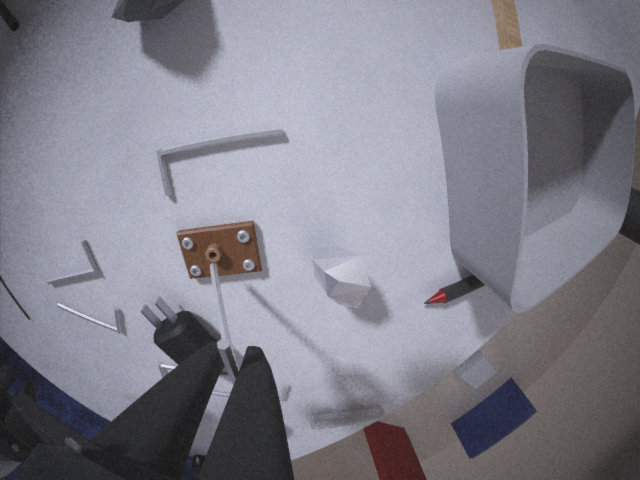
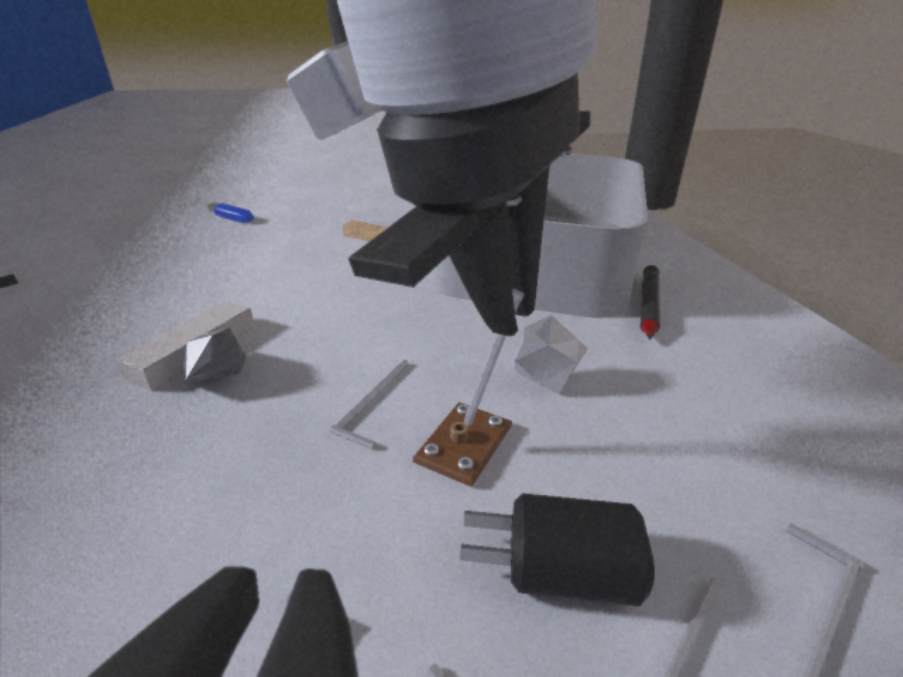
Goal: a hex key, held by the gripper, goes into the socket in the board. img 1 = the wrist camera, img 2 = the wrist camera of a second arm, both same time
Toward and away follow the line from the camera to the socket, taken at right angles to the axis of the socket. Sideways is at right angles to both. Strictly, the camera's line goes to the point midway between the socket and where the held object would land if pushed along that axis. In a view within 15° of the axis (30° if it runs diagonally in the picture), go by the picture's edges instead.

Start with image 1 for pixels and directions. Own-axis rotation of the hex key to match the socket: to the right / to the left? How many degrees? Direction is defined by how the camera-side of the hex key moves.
Can't tell exactly from this view: probably between 29° left and 7° right. I'd look again from closer, or from another side.
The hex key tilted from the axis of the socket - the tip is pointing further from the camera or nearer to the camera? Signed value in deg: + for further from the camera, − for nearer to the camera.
-2
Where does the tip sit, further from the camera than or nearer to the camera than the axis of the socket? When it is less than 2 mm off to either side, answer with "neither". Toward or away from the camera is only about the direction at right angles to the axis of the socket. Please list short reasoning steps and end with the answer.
Image 1: tip at [213, 265], socket at [212, 255]
Image 2: tip at [467, 423], socket at [459, 427]
Let g be the gap along the axis, d the offset away from image 1's camera, and s the offset to the right in image 1
s ≈ 1.9 mm
In image 1 it looks 4.2 mm out along the axis: 0.51 g + 0.86 d - 0.01 s = 4.2
In image 2 it looks 1.6 mm out along the axis: 0.74 g - 0.58 d + 0.34 s = 1.6
Solving: g = 3.5 mm, d = 2.8 mm
=> further
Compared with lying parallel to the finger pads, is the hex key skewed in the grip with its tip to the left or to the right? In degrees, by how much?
left, 25°
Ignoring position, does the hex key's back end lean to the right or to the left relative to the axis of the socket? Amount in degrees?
right, 18°
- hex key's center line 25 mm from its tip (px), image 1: [219, 305]
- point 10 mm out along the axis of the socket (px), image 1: [208, 266]
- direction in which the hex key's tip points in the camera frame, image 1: [-0.39, -0.53, 0.75]
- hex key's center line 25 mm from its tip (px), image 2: [487, 371]
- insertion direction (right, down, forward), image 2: [-0.01, 0.84, 0.54]
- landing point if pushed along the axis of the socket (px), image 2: [467, 430]
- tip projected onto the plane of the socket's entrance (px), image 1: [214, 262]
